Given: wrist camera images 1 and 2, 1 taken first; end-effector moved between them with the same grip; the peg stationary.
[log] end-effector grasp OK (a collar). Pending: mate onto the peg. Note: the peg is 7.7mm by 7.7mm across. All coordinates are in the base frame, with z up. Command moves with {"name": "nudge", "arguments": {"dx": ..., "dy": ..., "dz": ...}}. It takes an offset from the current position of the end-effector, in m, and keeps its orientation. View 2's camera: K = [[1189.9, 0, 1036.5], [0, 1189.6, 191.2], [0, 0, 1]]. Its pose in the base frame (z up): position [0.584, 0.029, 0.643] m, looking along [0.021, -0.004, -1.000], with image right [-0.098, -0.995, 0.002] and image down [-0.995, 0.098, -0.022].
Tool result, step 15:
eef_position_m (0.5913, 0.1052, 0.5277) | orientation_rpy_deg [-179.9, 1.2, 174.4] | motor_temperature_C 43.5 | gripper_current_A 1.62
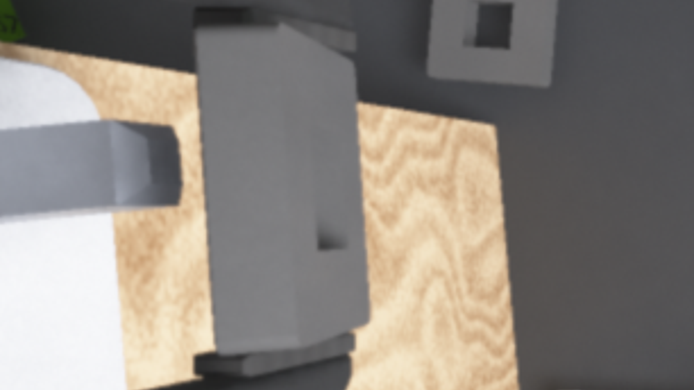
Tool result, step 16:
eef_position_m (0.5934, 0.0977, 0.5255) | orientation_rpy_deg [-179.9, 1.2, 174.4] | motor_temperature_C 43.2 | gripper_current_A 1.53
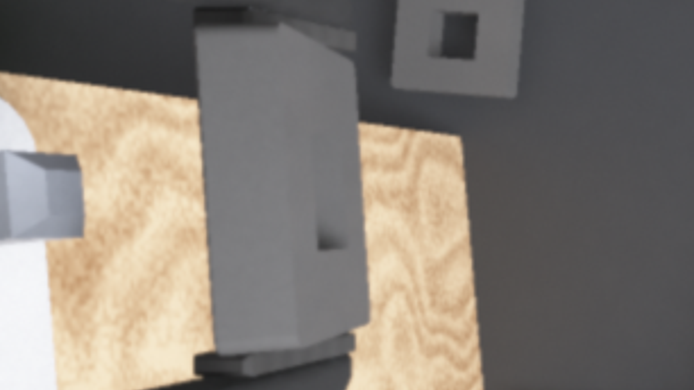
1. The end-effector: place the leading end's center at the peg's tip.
{"name": "nudge", "arguments": {"dx": 0.0014, "dy": 0.0149, "dz": 0.0028}}
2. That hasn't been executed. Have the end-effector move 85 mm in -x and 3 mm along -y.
{"name": "nudge", "arguments": {"dx": -0.0850, "dy": -0.0030, "dz": 0.0000}}
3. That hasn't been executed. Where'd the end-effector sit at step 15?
(0.5913, 0.1052, 0.5277)
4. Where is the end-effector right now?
(0.5934, 0.0977, 0.5255)
